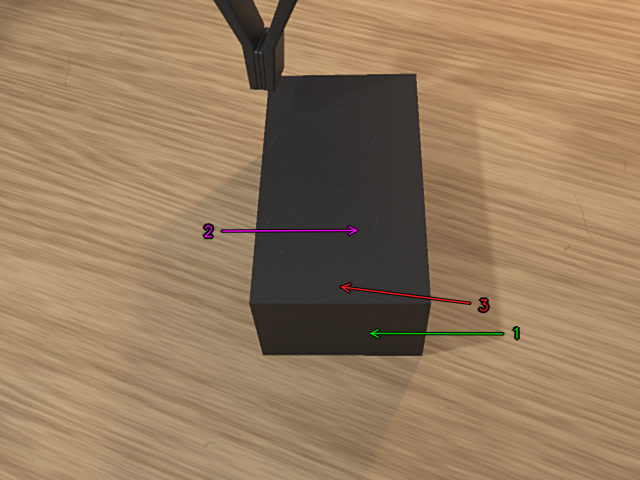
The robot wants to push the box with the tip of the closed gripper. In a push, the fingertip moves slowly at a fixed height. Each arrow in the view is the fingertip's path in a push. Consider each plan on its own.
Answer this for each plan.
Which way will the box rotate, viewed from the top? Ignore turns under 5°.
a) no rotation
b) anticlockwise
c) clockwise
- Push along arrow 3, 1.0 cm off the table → c
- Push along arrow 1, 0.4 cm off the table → c
